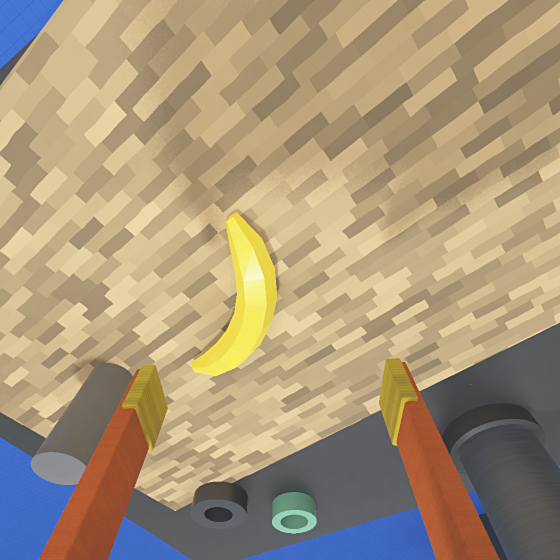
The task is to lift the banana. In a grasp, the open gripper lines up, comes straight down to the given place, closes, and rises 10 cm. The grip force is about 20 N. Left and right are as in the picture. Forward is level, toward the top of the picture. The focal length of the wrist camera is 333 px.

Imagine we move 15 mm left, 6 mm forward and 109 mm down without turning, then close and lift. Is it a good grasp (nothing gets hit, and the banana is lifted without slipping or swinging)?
Yes

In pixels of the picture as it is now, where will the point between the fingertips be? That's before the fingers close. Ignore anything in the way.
(253, 260)

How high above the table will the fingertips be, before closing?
8 mm

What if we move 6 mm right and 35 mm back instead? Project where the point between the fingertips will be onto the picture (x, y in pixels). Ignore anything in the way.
(284, 437)

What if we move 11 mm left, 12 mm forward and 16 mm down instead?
(248, 338)

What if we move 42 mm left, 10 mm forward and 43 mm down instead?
(191, 308)

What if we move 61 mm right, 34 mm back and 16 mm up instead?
(413, 470)

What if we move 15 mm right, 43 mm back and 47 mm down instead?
(298, 377)

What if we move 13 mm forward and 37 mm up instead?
(269, 446)

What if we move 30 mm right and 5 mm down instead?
(340, 375)

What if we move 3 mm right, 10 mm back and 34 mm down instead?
(279, 349)
